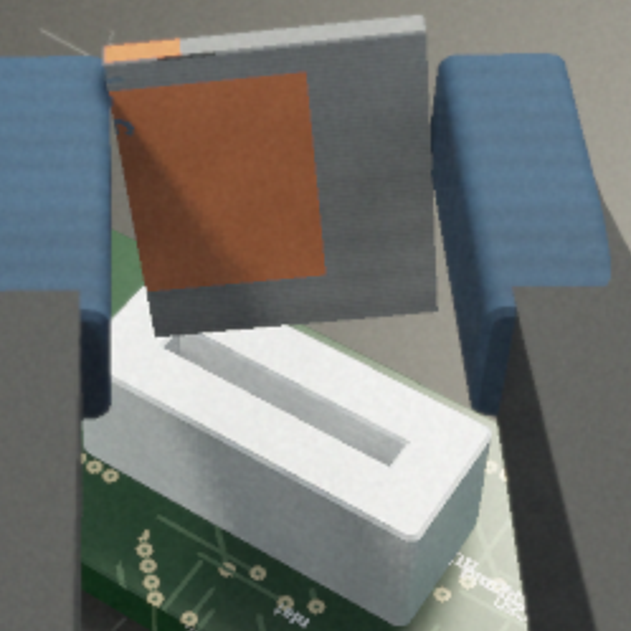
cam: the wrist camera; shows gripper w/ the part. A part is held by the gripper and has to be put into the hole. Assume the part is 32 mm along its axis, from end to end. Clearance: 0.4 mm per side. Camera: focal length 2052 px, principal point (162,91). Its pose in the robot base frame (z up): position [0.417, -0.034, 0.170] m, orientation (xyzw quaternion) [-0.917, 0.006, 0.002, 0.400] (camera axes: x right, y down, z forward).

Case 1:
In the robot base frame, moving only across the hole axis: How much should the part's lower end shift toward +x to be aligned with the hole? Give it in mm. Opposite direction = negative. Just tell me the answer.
0
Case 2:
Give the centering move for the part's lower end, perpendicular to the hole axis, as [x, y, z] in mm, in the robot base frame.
[-0.2, 6.5, 0.0]
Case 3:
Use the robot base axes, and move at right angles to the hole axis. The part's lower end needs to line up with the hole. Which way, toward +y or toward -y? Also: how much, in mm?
+y, 6 mm
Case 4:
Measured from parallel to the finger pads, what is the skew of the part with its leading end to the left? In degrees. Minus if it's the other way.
-7.3
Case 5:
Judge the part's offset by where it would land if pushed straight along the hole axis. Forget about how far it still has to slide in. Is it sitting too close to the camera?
Yes
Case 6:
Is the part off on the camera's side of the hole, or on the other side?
the camera's side
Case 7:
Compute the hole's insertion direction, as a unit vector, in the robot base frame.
[0.00, 0.00, -1.00]
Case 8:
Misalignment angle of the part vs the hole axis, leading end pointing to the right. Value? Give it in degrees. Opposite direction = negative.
6.2
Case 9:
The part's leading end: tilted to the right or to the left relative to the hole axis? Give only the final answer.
right
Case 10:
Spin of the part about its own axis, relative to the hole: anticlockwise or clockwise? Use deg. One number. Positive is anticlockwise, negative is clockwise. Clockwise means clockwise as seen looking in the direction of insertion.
35.7
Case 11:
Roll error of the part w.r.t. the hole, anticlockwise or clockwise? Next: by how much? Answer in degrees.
anticlockwise, 35.7°
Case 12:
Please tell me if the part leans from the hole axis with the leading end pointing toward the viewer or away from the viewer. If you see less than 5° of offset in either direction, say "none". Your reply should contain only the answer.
none
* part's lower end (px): (294,317)
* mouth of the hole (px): (281,392)
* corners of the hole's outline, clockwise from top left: (180,325), (406,442), (389,464), (162,345)
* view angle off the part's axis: 40.2°
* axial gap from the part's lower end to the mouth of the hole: 18 mm
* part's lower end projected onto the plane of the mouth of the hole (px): (287,448)
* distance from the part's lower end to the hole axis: 6 mm
